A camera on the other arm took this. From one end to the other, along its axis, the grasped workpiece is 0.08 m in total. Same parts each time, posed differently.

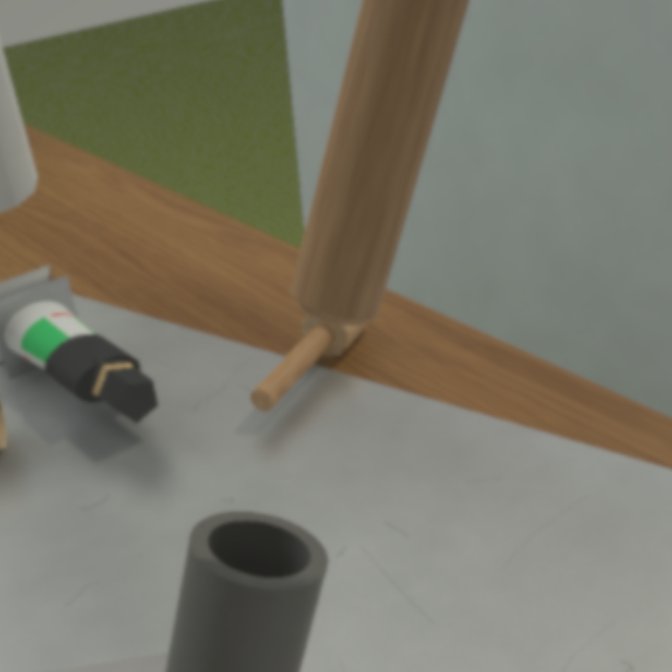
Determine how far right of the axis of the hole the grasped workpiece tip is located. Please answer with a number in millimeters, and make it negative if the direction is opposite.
2.0

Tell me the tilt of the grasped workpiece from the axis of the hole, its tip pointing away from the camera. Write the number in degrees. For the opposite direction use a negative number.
-0.5

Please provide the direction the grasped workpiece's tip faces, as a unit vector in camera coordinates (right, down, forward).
[-0.25, 0.87, 0.43]

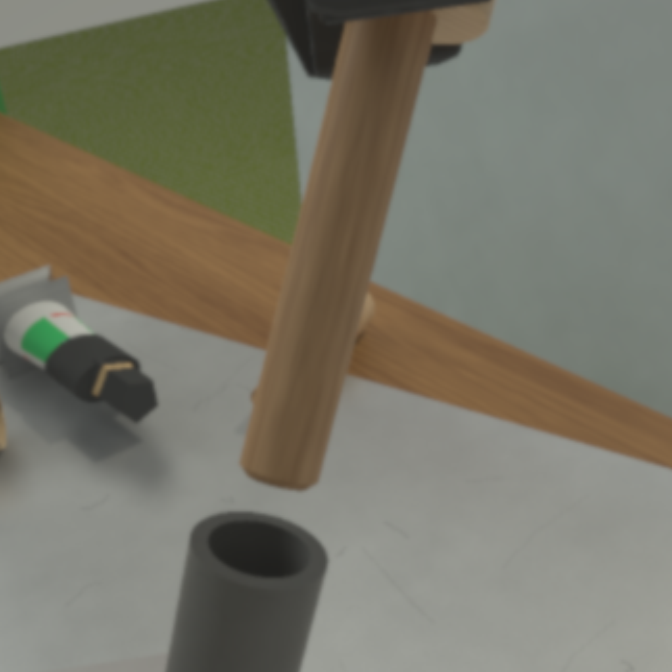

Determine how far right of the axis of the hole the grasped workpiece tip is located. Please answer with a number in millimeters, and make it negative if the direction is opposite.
0.3

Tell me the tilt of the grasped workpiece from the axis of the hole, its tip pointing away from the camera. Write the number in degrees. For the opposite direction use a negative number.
-16.9

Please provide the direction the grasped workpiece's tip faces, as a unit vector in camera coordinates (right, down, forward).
[-0.25, 0.96, 0.16]
